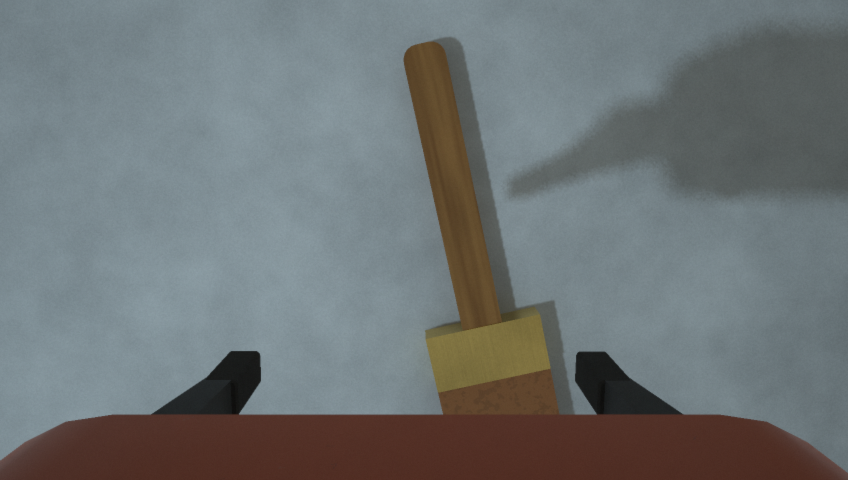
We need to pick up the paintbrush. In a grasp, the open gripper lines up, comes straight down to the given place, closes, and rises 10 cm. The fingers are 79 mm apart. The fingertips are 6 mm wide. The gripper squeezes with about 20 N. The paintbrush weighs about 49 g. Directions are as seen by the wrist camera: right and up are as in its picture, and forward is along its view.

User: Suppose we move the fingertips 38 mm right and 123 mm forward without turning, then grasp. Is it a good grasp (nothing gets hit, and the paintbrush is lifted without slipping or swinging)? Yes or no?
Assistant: Yes
